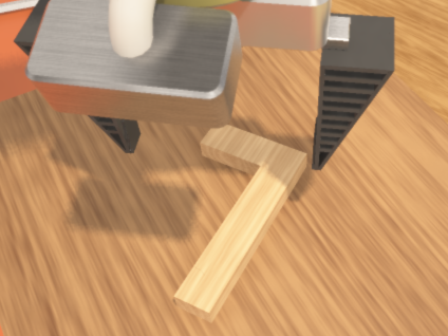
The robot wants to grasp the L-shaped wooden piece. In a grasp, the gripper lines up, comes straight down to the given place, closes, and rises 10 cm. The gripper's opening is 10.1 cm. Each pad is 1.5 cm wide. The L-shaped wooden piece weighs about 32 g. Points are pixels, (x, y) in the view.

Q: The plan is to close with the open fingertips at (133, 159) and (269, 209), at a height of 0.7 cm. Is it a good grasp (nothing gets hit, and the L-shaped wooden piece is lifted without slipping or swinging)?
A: No
